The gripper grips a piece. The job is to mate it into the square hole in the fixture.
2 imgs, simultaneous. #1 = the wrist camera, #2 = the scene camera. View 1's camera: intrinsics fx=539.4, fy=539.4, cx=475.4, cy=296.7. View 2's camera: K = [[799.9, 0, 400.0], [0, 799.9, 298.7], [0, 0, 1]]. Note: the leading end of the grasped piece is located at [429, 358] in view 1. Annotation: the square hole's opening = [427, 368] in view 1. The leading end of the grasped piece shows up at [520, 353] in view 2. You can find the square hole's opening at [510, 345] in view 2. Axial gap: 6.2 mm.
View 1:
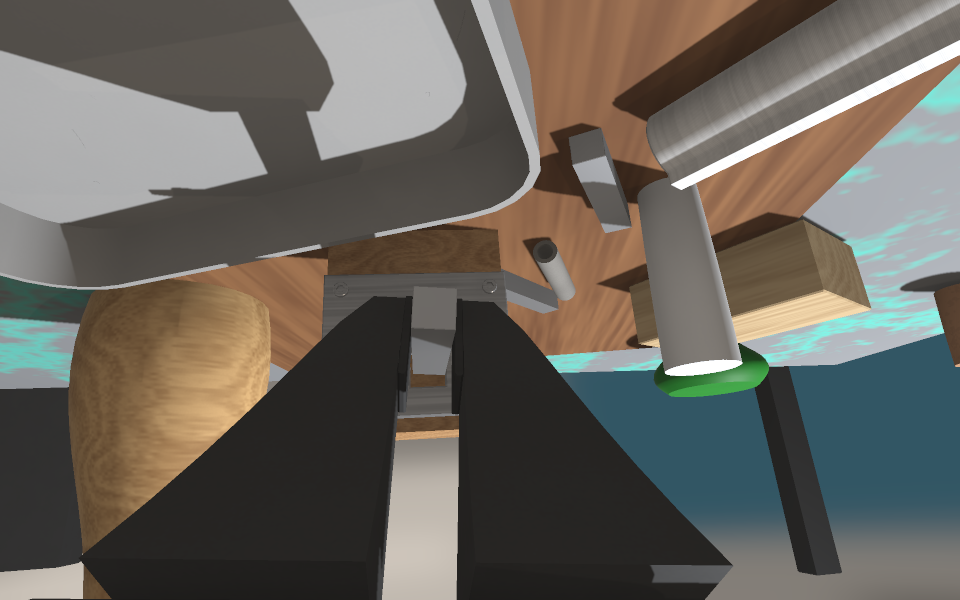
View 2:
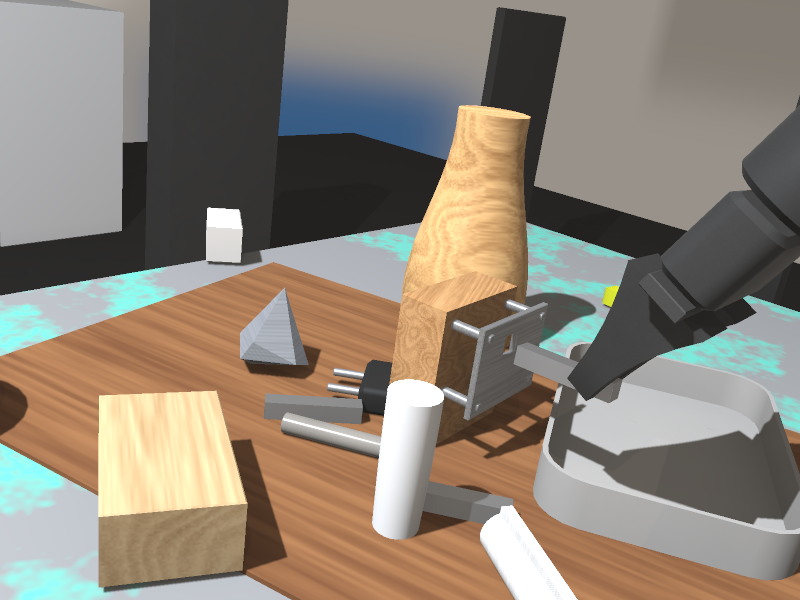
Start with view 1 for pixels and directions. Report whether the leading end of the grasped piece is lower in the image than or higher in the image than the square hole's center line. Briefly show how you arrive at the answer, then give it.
Tip at [429, 358], square hole at [427, 368]
Gap along the axis ≈ 6.2 mm
Pushed straight in, it lands at [429, 363]
Its miss has a component of 5.3 px up in the image
Scale that way ≈ 3.22 px/mm
Offset = 5.3 / 3.22 = 1.6 mm
Final answer: Higher

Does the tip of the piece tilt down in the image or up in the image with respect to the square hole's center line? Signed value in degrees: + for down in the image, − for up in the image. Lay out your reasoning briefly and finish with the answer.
Tip at [429, 358]
30 mm back along its center line: [432, 331]
If it were straight, that would be at [431, 330]
The difference has a component of 1.7 px down in the image
At about 3.96 px/mm, that's 1.7 / 3.96 = 0.4 mm
Its tail end leans asin(0.4 / 30) = 1° that way, so its tip points up in the image
Final answer: -1

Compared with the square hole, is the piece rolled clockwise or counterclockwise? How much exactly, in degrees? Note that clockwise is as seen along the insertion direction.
Clockwise, 5 deg
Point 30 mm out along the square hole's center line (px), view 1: [429, 343]
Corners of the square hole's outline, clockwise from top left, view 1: [409, 352], [444, 351], [445, 385], [410, 387]
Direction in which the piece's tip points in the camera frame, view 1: [-0.10, 0.33, 0.94]
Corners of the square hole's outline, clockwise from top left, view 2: [506, 337], [518, 332], [514, 352], [502, 357]
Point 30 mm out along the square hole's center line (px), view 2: [566, 368]
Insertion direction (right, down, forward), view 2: [-0.77, -0.32, 0.55]
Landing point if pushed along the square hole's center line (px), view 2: [509, 348]
